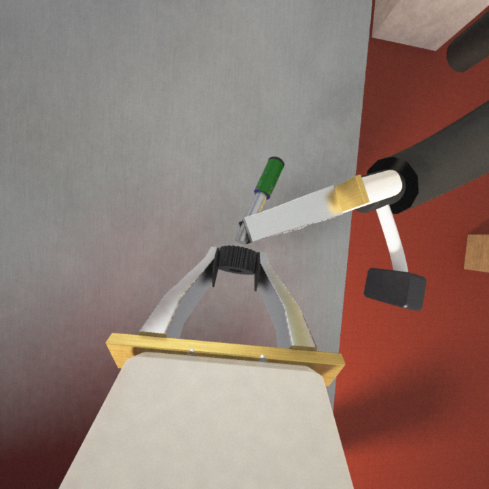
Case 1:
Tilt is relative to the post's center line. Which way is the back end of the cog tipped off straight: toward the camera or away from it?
The back end is tipped toward the camera.
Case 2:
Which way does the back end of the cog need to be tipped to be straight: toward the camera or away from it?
The back end needs to be tipped away from the camera.
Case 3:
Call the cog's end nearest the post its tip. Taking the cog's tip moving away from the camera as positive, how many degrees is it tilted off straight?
6°
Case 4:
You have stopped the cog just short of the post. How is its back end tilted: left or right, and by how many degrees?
Right, 14°
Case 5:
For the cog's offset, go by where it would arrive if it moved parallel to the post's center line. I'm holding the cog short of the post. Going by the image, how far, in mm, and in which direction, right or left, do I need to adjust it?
2 mm, left
